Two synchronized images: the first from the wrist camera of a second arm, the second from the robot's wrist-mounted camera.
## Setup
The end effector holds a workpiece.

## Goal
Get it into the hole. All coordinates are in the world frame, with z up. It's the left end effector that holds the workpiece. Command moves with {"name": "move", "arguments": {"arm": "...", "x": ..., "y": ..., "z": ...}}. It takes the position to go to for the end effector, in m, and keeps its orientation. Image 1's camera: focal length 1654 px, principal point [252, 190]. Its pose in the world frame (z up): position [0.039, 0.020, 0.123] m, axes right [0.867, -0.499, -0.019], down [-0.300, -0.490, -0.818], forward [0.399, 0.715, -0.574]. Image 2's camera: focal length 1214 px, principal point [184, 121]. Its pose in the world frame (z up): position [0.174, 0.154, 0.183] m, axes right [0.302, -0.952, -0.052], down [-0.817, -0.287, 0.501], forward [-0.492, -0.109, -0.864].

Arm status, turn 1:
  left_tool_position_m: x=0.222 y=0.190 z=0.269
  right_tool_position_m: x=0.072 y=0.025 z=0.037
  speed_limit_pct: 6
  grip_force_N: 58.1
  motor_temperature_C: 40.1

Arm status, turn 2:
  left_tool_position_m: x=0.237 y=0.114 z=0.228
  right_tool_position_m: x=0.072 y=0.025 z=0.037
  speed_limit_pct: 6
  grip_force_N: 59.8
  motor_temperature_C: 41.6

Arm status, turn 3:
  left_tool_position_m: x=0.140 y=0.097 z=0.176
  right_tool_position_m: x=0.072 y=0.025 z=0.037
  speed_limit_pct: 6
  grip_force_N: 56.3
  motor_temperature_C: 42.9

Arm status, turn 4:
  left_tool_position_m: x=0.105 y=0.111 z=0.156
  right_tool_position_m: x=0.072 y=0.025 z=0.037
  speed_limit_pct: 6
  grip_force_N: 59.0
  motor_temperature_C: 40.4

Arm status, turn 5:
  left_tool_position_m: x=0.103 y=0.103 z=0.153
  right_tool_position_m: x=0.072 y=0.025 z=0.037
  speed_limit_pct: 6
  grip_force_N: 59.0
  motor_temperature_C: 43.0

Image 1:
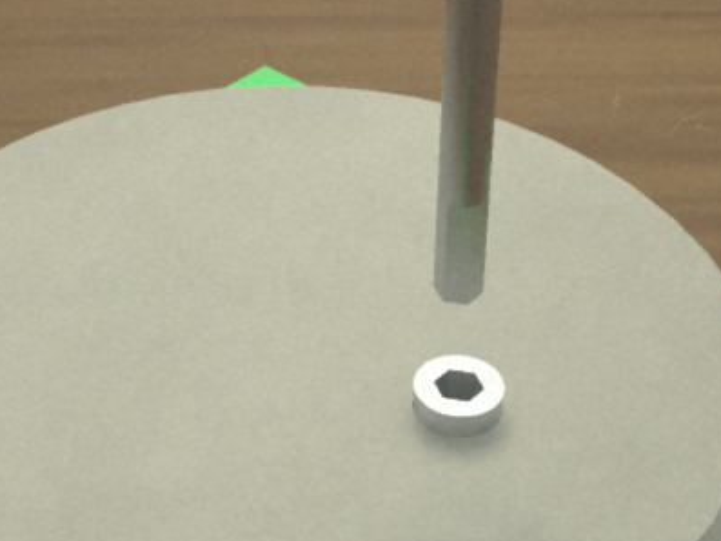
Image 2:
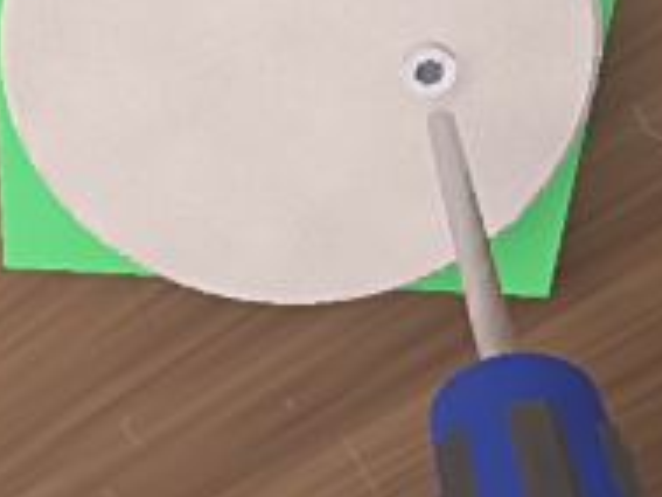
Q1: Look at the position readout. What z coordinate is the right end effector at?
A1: 0.037
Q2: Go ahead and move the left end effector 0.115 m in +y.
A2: {"name": "move", "arguments": {"arm": "left", "x": 0.103, "y": 0.218, "z": 0.153}}
